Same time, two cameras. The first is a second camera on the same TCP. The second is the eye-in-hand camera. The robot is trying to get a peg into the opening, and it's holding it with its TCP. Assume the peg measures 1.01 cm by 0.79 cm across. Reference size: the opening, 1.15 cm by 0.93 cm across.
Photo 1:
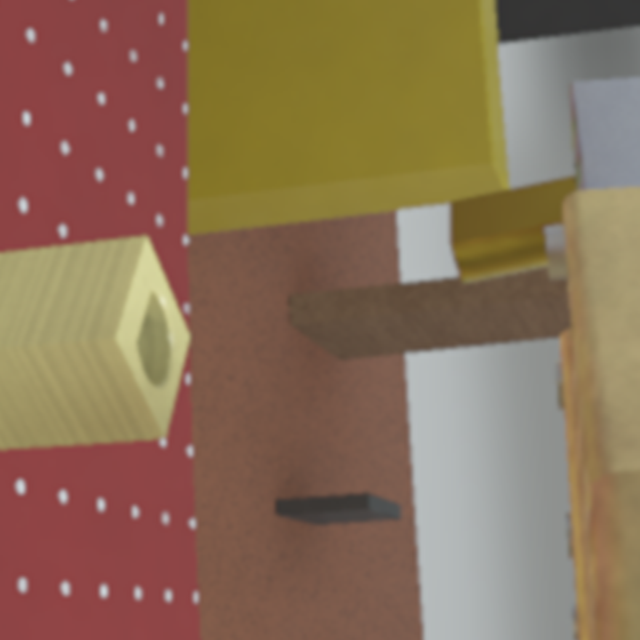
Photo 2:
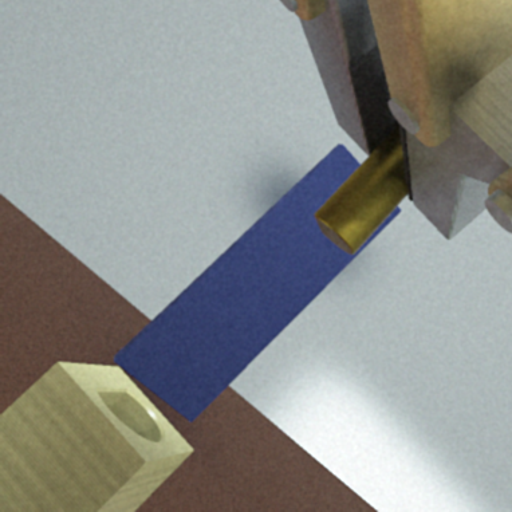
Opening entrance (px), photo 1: (155,337)
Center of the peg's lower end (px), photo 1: (455,241)
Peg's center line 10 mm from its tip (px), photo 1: (538,223)
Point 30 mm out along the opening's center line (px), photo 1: (403,312)
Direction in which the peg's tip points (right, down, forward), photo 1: [-0.97, 0.21, 0.12]
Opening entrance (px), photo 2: (131,409)
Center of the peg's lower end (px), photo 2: (330,234)
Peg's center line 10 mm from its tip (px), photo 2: (371,190)
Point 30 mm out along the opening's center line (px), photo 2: (295,248)
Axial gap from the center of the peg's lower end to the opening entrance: 3.56 cm
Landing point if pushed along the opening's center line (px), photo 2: (157,404)
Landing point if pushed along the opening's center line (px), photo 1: (169,273)
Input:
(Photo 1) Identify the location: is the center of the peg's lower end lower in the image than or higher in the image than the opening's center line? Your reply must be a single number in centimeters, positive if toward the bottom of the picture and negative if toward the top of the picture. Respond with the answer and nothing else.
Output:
-0.74
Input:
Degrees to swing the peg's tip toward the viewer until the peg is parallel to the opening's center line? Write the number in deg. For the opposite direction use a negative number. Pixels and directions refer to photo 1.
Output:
0
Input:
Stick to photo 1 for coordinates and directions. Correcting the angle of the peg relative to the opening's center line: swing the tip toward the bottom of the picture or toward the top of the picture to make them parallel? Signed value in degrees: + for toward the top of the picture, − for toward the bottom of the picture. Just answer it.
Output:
+5
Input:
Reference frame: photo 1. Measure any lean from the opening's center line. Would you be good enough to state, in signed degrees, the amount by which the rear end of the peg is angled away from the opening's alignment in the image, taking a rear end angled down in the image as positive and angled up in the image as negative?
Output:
-5°
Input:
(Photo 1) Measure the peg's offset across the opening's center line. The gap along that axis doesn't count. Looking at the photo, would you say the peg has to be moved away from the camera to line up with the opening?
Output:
No
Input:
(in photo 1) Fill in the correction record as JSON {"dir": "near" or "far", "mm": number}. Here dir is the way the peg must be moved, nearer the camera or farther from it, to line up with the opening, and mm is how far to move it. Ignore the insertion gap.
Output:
{"dir": "near", "mm": 7.2}
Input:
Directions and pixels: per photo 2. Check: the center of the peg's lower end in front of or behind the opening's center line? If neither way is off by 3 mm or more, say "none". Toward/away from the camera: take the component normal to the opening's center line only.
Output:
Behind
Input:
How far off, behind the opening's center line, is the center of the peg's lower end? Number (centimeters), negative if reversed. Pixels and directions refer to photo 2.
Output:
+1.01
